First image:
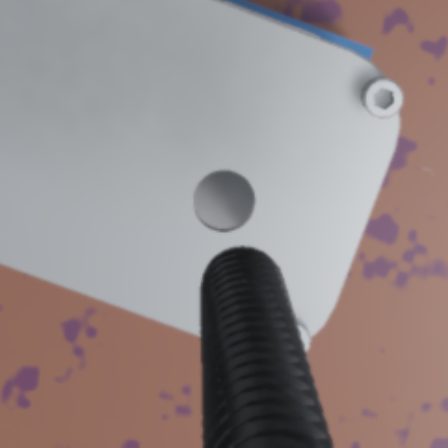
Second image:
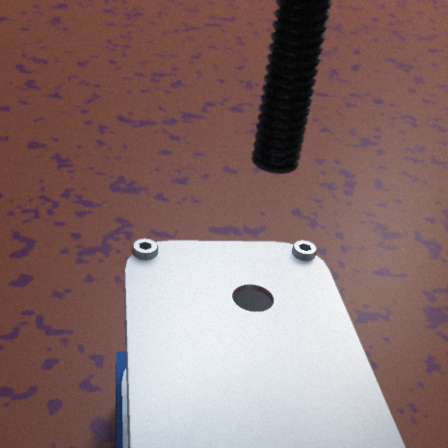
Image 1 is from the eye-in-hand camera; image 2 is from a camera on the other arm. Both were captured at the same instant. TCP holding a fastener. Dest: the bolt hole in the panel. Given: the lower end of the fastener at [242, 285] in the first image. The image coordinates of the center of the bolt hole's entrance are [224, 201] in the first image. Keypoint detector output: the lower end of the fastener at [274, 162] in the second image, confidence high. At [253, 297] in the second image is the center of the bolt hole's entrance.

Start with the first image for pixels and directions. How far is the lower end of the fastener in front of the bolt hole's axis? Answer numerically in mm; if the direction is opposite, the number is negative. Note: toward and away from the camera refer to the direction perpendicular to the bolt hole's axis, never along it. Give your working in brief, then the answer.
The first image: leading end at [242, 285], bolt hole at [224, 201]
The second image: leading end at [274, 162], bolt hole at [253, 297]
Let g be the gap along the axis, d the offset away from the first image's camera, and s the offset to the right in the first image
s ≈ 0.7 mm
In the first image it looks 9.7 mm out along the axis: 0.28 g + 0.96 d - 0.01 s = 9.7
In the second image it looks 28.0 mm out along the axis: 0.77 g + 0.46 d + 0.45 s = 28.0
Solving: g = 36.2 mm, d = -0.5 mm
Answer: 0.5
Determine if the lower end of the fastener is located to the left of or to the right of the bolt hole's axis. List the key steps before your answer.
Leading end at [242, 285], bolt hole at [224, 201]
Gap along the axis ≈ 36.4 mm
Pushed straight in, it lands at [228, 197]
Its miss has a component of 4.5 px to the right
Scale that way ≈ 6.1 px/mm
Offset = 4.5 / 6.1 = 0.7 mm
Answer: Right
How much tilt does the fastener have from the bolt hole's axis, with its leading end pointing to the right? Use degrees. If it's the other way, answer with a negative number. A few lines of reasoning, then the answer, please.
Leading end at [242, 285]
30 mm back along its center line: [266, 439]
If it were straight, that would be at [266, 439]
The difference has a component of 0.0 px to the right
At about 12.99 px/mm, that's 0.0 / 12.99 = 0.0 mm
Its back end leans asin(0.0 / 30) = 0° that way
Answer: 0
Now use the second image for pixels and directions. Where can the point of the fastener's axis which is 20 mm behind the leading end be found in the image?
[292, 67]
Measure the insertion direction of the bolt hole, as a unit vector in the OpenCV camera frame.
[-0.12, 0.78, 0.62]
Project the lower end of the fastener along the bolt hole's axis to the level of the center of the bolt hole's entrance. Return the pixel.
[249, 296]
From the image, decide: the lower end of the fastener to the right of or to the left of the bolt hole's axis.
Left
